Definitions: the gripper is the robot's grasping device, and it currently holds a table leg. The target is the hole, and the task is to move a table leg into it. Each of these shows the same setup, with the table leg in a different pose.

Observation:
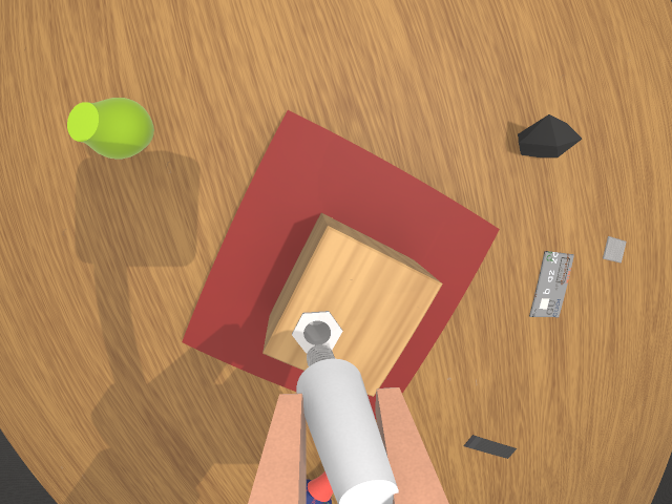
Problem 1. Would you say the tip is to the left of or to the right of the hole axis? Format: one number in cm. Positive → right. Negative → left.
0.0
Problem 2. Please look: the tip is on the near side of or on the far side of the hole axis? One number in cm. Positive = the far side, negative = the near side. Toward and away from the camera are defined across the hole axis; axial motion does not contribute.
0.2
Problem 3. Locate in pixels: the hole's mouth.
[317, 333]
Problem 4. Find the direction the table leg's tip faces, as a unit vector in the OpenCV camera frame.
[-0.20, -0.24, 0.95]

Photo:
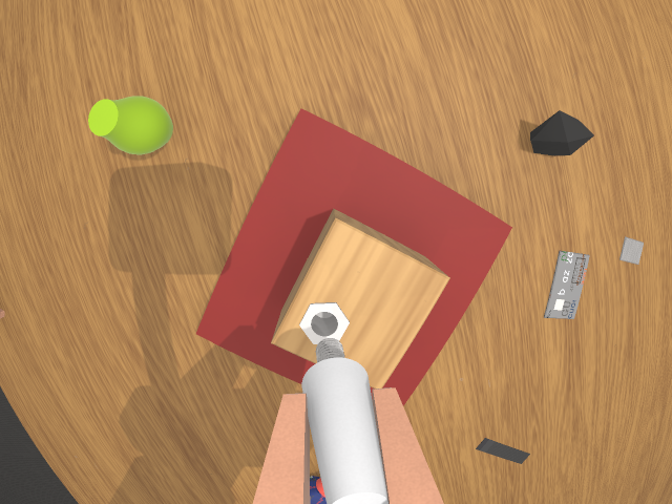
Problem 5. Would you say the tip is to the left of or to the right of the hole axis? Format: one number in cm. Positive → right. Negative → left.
0.2
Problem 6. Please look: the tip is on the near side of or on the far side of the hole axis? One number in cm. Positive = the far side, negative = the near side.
0.2
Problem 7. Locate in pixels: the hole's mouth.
[324, 324]
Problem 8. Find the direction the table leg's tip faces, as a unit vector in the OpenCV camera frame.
[-0.11, -0.33, 0.94]

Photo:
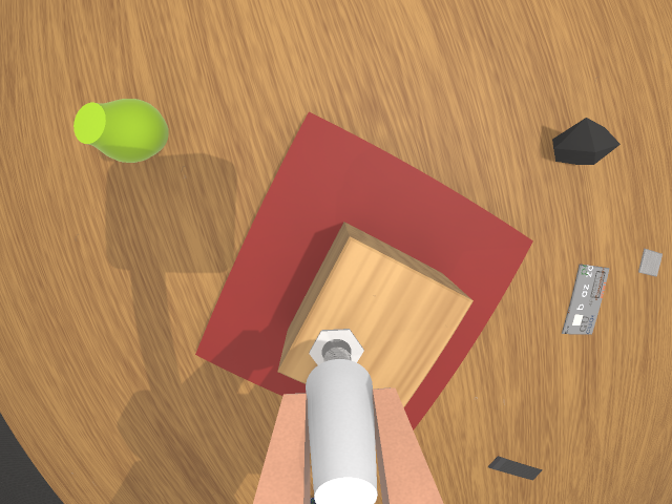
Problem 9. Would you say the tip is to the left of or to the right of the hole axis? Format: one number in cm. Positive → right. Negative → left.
0.0
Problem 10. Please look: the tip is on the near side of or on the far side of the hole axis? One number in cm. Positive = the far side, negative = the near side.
0.1
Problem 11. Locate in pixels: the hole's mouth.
[336, 352]
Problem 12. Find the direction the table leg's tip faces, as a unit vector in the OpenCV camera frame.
[-0.02, -0.20, 0.98]
